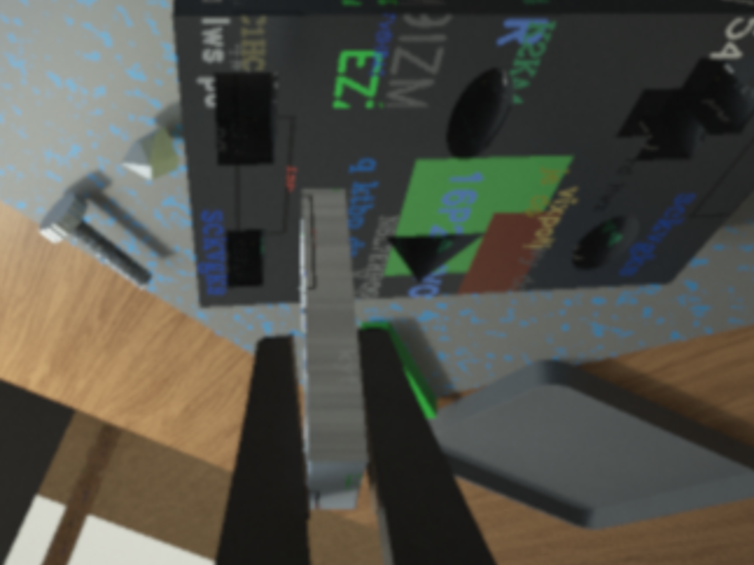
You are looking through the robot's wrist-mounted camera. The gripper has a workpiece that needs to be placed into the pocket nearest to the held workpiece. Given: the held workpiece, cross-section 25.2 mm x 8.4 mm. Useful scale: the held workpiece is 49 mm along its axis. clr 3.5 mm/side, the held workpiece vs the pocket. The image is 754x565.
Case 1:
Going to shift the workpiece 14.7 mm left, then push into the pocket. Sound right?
No. Swing the workpiece's rear end 5° right, pivoting on its tip. Roll it 3° clockwise, as seen from its rear end. Then make that move, and push it straight in.

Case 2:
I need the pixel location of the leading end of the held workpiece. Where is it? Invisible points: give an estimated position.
(321, 225)

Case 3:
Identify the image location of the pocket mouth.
(246, 122)

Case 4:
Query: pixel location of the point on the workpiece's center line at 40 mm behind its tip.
(331, 425)

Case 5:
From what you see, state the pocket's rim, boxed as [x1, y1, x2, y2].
[213, 71, 279, 166]

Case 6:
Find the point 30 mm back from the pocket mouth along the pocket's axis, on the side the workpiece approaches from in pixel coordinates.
(251, 219)

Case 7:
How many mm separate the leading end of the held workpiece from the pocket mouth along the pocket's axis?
33.5 mm

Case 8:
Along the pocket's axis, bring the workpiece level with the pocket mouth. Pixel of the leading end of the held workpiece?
(305, 115)
